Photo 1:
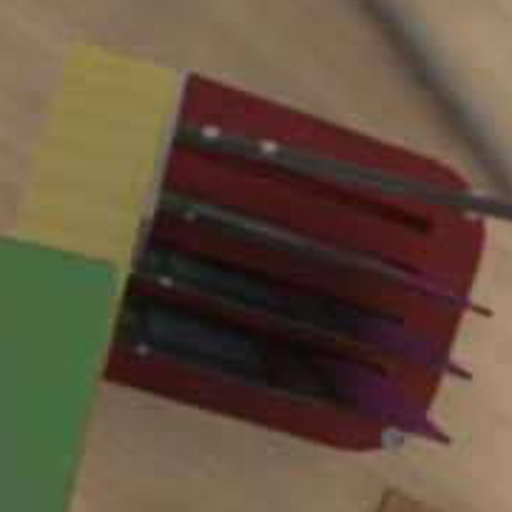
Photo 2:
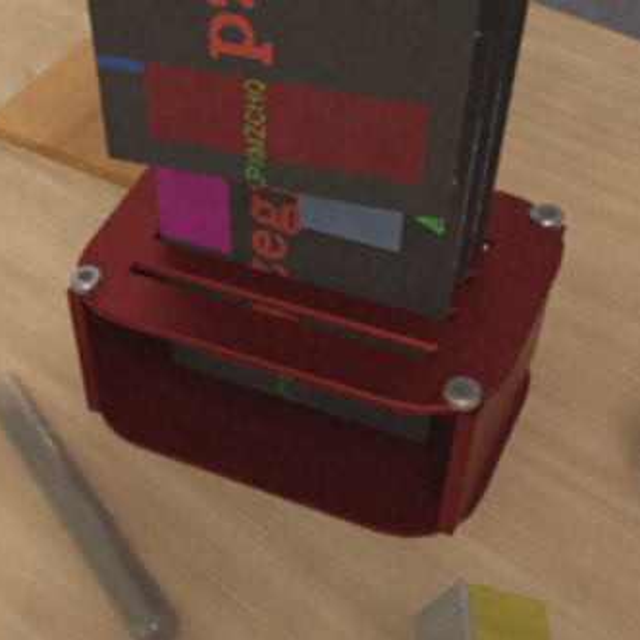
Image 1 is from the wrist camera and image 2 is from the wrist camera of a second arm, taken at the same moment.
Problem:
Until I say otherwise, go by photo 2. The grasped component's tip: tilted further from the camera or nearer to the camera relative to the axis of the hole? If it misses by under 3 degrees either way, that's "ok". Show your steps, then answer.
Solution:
If it were straight, the grasped component would be seen about 51° from end-on
It's seen about 51° from end-on
Its back end leans 51 - 51 = 0°
So: ok
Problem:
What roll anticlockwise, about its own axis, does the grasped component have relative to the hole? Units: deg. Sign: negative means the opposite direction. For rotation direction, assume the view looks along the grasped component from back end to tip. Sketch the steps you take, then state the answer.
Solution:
Across its tip, its midline runs from (117, 158) to (437, 218)
Matched to the hole, that would run from (123, 150) to (432, 228)
So it's rolled about 5° anticlockwise
So: 5
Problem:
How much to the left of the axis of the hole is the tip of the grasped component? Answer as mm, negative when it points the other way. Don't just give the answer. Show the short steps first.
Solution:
Tip at (270, 187), hole at (275, 307)
Gap along the axis ≈ 27.6 mm
Pushed straight in, it lands at (270, 316)
Its miss has a component of 5.4 px to the left
Scale that way ≈ 5.88 px/mm
Offset = 5.4 / 5.88 = 0.9 mm
So: 0.9
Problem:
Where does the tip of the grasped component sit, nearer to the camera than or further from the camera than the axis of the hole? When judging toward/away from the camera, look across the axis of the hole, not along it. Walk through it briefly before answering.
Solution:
Tip at (270, 187), hole at (275, 307)
Gap along the axis ≈ 27.6 mm
Pushed straight in, it lands at (270, 316)
Its miss has a component of 9.0 px nearer to the camera
Scale that way ≈ 4.1 px/mm
Offset = 9.0 / 4.1 = 2.2 mm
So: Nearer
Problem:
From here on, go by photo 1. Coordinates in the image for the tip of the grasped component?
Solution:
(321, 173)
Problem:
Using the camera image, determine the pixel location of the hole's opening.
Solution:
(293, 181)
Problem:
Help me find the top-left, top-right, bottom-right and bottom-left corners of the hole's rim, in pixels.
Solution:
(149, 124), (433, 222), (429, 235), (144, 137)
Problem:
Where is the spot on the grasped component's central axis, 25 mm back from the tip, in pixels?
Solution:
(349, 177)
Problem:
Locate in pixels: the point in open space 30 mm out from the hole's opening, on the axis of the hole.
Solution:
(319, 187)
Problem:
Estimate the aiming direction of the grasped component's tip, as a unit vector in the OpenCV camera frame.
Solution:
[-0.24, 0.02, 0.97]
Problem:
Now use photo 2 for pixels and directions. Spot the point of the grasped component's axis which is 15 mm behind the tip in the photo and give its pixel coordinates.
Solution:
(269, 102)
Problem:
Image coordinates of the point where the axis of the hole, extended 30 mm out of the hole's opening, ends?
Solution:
(276, 165)
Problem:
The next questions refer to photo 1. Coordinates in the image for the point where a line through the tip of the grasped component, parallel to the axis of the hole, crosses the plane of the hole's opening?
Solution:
(297, 169)
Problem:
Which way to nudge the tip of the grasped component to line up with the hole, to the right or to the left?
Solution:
Left
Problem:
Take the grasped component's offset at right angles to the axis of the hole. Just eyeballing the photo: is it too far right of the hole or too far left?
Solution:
It's too far right.
